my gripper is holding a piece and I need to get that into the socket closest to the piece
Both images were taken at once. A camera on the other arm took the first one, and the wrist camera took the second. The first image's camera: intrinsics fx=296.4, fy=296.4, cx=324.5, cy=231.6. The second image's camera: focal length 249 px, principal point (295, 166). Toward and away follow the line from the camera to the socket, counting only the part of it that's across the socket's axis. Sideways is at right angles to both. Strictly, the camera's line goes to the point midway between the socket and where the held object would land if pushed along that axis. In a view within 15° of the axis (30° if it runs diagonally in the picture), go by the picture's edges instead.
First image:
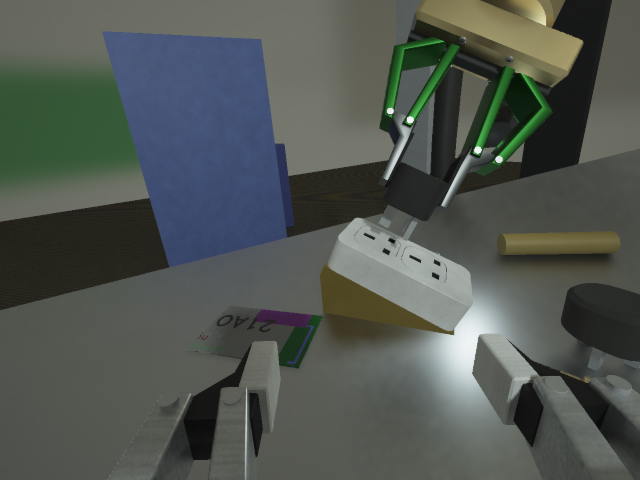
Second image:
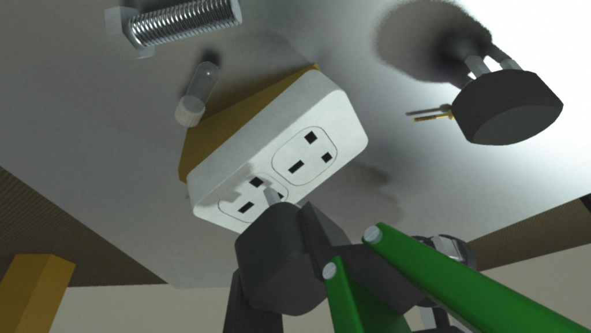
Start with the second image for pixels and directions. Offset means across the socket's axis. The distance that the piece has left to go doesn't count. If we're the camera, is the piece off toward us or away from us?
toward us
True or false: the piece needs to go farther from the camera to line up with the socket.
True
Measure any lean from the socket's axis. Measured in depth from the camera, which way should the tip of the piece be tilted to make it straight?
Toward the camera
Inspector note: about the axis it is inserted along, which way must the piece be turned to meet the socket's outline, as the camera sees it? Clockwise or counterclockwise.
clockwise
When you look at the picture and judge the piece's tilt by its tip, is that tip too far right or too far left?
The tip is too far right.
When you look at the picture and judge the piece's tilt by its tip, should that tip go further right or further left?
The tip should go further left.
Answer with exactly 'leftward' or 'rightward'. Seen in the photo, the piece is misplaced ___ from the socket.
rightward
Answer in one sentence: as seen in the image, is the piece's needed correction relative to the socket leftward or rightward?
Its needed correction is leftward.
